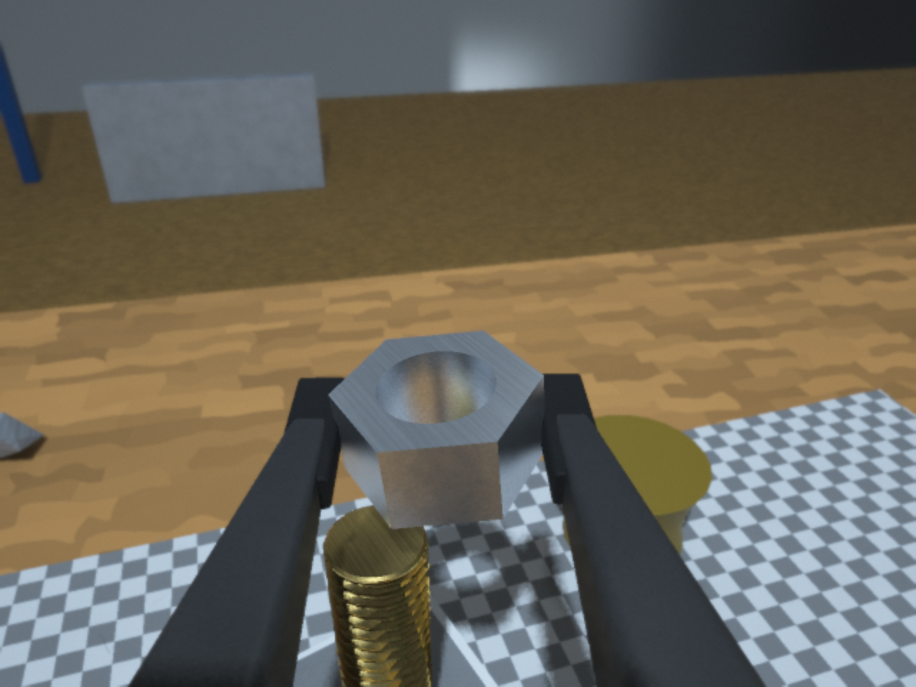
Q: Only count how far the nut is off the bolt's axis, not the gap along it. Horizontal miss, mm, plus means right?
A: 16 mm
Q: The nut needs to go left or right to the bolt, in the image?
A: Left
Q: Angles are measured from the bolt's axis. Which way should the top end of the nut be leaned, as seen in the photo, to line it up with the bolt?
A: Right
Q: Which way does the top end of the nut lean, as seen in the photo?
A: Left
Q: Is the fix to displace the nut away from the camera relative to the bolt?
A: No
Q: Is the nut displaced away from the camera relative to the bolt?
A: Yes
